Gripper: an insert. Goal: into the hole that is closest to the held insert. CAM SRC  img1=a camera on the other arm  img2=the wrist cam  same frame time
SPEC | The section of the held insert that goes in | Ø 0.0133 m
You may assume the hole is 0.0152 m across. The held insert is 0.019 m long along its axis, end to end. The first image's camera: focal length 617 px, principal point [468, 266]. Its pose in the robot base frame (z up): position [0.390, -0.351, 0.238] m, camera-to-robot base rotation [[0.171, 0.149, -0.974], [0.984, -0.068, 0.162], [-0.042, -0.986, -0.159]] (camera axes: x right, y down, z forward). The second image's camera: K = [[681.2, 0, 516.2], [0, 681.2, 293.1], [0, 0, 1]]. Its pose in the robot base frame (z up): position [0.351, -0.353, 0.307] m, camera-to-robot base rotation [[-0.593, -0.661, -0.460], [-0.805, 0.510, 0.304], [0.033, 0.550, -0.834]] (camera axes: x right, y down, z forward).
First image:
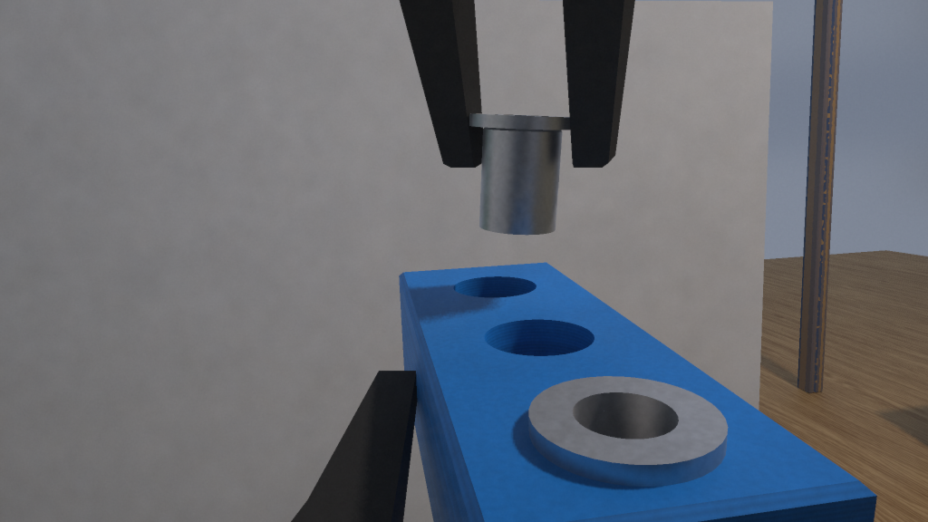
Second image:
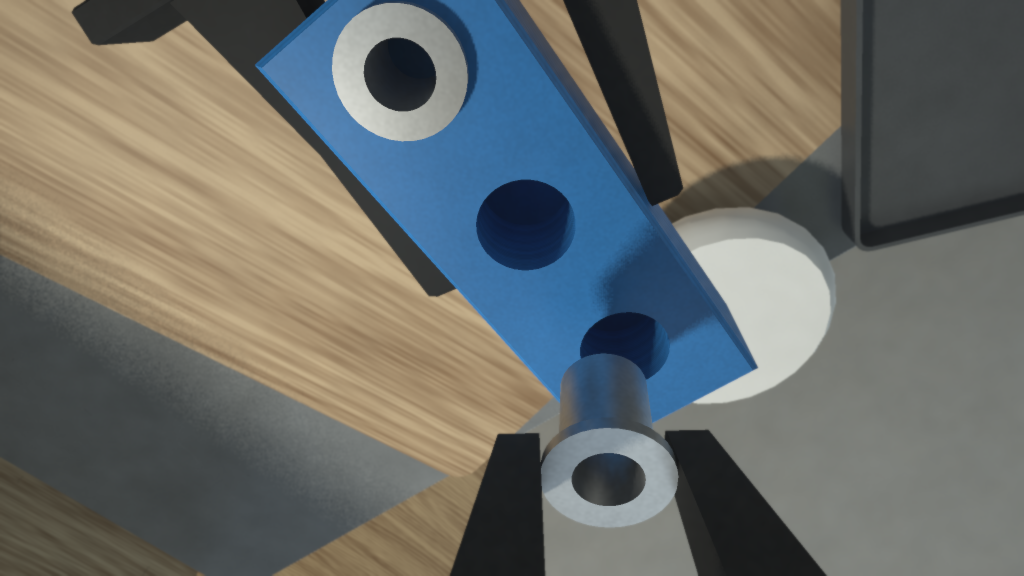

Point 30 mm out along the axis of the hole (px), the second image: [654, 482]
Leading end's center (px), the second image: [603, 388]
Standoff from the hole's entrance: 11 mm
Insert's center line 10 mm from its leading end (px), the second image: [605, 432]
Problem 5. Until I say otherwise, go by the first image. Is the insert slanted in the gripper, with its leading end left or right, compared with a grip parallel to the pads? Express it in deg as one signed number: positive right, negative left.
-4.0
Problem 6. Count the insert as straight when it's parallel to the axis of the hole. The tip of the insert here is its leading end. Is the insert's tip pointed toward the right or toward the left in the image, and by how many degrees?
Toward the left, 3.7°
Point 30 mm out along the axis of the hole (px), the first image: [491, 118]
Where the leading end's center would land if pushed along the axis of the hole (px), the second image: [596, 346]
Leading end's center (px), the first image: [517, 227]
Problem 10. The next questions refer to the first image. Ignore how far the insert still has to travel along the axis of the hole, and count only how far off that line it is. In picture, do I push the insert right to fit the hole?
No
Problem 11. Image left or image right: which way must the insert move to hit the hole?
Image left
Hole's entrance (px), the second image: [624, 350]
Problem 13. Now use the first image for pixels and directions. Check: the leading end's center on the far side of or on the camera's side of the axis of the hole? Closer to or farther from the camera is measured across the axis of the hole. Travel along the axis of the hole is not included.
Camera's side
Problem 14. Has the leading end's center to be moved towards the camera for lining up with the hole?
No
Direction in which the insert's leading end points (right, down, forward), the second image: [0.07, -0.51, 0.86]
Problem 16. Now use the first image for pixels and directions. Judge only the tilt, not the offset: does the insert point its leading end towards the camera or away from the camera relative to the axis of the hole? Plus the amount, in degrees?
1.4° away
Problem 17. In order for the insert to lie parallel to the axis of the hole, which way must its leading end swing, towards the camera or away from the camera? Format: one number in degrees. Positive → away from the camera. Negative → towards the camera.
-1.4
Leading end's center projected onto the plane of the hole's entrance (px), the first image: [518, 289]
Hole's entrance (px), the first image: [494, 286]
